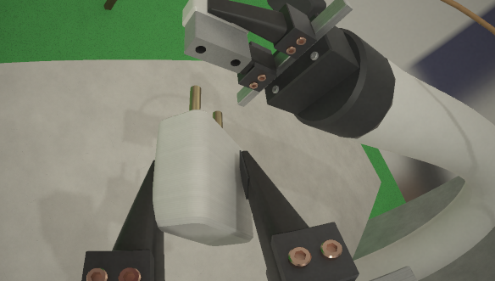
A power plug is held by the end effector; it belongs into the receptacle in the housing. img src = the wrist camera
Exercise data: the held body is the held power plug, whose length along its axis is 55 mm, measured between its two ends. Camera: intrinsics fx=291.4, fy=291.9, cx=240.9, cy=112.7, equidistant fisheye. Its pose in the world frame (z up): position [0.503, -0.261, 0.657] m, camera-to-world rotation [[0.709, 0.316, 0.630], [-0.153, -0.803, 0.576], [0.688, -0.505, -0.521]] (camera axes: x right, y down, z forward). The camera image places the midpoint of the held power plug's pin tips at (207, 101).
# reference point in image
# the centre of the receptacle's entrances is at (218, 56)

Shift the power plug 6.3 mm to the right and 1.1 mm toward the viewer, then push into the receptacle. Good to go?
No. Tilt the power plug's rear end 3 degrees to the right, pivoting on its tip. Twist it 32 degrees anticlockwise, as seen from its rear end. Then make that move, and push it straight in.
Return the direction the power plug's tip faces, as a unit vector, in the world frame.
[0.06, 1.00, 0.07]
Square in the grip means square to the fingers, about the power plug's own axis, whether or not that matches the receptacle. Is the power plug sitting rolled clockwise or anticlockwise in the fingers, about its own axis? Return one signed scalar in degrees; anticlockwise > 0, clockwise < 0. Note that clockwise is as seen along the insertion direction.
27
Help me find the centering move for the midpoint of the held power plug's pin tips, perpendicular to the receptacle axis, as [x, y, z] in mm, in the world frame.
[3.9, -0.3, 5.0]
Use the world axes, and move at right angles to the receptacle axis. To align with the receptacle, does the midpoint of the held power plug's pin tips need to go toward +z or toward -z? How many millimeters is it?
+z, 5.0 mm
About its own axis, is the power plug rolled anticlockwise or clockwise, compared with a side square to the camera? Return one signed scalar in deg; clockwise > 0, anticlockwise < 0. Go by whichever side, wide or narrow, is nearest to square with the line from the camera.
-29
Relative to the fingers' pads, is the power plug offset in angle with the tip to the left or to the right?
right
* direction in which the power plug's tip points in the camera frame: [-0.06, -0.82, 0.57]
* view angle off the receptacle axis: 46 degrees
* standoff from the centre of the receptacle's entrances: 24.3 mm
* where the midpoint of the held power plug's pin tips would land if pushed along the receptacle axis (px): (205, 58)
